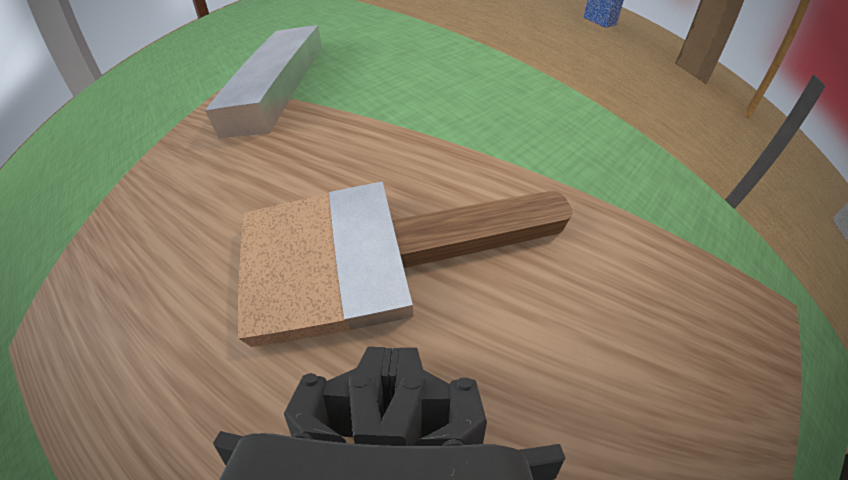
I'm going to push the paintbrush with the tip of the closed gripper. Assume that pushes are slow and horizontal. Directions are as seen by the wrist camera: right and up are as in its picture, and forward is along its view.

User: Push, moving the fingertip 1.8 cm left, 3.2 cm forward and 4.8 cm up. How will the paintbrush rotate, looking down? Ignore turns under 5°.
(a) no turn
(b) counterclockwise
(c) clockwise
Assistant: c

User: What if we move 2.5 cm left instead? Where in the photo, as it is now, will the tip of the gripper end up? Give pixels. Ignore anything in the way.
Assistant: (326, 364)
